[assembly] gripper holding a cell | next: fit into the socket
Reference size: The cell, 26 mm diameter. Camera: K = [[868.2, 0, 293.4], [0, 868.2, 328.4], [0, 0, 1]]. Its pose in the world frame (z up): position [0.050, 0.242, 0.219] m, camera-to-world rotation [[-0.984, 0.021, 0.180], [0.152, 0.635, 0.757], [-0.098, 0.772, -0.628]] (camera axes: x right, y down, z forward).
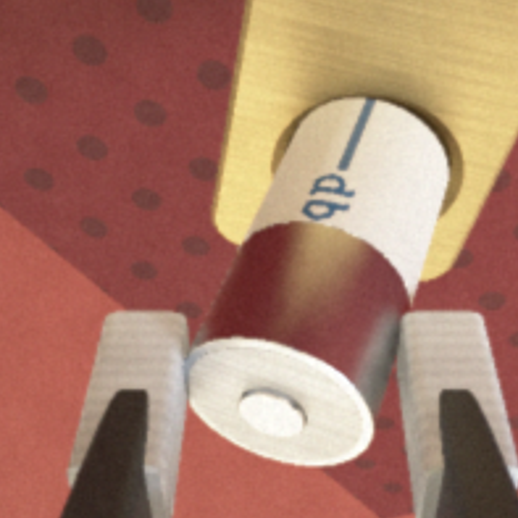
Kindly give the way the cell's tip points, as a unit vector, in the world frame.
[-0.20, 0.04, -0.98]

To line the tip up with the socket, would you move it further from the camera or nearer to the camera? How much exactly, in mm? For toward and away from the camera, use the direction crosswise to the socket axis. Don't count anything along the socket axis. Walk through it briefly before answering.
Tip at (369, 165), socket at (366, 174)
Gap along the axis ≈ 2.5 mm
Pushed straight in, it lands at (369, 155)
Its miss has a component of 19.2 px nearer to the camera
Scale that way ≈ 4.69 px/mm
Offset = 19.2 / 4.69 = 4.1 mm
Final answer: further, 4.1 mm

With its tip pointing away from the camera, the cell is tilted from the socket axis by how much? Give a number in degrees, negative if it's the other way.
1

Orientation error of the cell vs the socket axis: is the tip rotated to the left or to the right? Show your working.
Tip at (369, 165)
50 mm back along its center line: (274, 408)
If it were straight, that would be at (351, 423)
The difference has a component of 78.8 px to the left
At about 7.86 px/mm, that's 78.8 / 7.86 = 10.0 mm
Its rear end leans asin(10.0 / 50) = 12° that way, so its tip points to the right
Final answer: right

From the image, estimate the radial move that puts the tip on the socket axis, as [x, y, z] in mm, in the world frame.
[0.9, 4.0, 0.0]

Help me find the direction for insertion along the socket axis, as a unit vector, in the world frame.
[0.00, 0.00, -1.00]

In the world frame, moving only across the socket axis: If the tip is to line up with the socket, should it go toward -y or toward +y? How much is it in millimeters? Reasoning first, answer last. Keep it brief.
Move to the right ≈ -0.3 mm, along [-0.99, 0.14, 0.00]
Move further from the camera ≈ 4.1 mm, along [0.14, 0.99, 0.00]
y: -0.3 × 0.14 + 4.1 × 0.99 = 4.0 mm
Final answer: +y, 4.0 mm
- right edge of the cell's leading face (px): (447, 180)
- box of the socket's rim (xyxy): [282, 105, 451, 234]
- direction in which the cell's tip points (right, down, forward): [0.30, -0.74, 0.61]
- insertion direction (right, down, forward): [0.10, -0.77, 0.63]
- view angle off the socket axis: 41 degrees
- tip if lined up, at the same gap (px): (365, 184)
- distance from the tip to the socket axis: 4.1 mm
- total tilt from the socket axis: 12 degrees
